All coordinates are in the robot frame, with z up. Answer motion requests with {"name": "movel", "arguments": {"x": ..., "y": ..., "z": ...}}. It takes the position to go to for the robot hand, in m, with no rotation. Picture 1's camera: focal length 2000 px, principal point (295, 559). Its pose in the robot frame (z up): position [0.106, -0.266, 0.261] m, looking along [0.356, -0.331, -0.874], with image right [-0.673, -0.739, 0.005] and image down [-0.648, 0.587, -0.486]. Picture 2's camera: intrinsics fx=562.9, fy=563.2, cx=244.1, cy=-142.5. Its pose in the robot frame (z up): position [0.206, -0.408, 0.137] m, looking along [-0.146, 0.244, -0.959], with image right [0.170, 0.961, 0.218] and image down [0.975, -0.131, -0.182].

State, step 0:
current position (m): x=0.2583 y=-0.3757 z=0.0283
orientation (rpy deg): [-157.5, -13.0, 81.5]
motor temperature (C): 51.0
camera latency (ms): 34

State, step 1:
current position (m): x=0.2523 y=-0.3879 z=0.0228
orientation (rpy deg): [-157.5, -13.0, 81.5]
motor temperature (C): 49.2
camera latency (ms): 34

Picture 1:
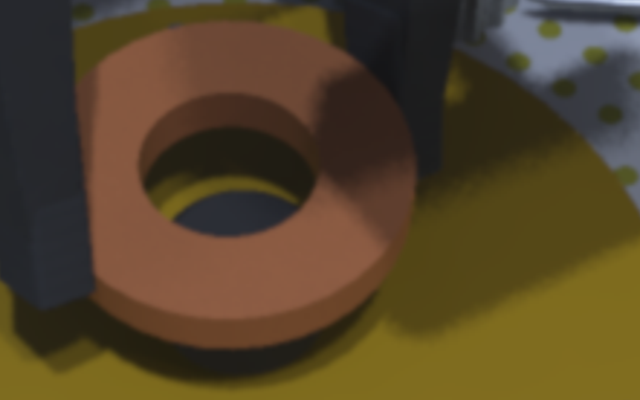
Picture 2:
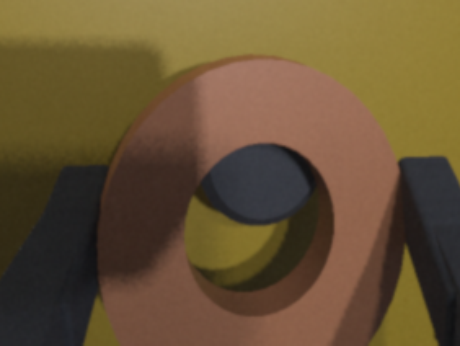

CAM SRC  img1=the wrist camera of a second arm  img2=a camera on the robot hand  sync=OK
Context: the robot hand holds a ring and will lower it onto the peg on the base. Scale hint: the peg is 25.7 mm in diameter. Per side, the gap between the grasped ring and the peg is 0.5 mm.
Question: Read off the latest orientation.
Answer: [-157.5, -13.0, 81.5]
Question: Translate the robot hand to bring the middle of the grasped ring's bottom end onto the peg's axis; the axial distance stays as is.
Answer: {"name": "movel", "arguments": {"x": 0.2445, "y": -0.3833, "z": 0.0228}}
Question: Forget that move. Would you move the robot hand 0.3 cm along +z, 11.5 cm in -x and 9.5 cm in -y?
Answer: {"name": "movel", "arguments": {"x": 0.1373, "y": -0.4829, "z": 0.0258}}
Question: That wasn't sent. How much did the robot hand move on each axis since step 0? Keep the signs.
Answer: x=-0.0060 y=-0.0122 z=-0.0055
